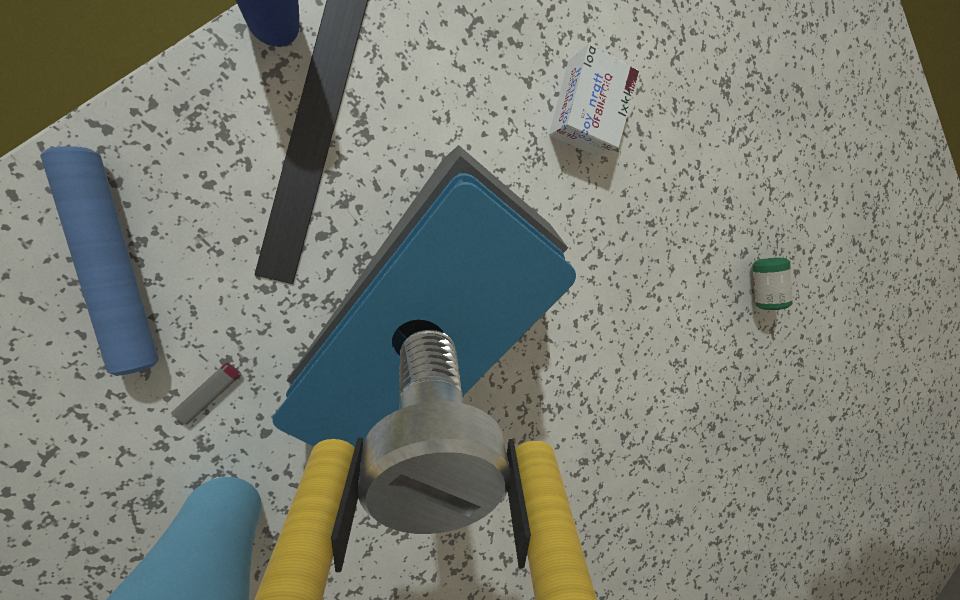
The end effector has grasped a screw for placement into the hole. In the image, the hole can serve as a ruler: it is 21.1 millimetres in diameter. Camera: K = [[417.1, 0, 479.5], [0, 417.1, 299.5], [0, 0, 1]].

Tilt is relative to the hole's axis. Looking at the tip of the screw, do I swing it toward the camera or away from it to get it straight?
Away

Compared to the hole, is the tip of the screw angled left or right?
Left.

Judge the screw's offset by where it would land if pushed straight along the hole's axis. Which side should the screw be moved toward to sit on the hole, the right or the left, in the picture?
left

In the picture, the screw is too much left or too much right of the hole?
Too much right

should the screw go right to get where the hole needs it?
no

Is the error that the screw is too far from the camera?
No

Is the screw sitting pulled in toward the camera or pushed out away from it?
Pulled in toward the camera, 4.6 mm.

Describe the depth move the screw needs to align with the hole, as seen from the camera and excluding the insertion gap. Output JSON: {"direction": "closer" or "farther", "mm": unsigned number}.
{"direction": "farther", "mm": 4.6}
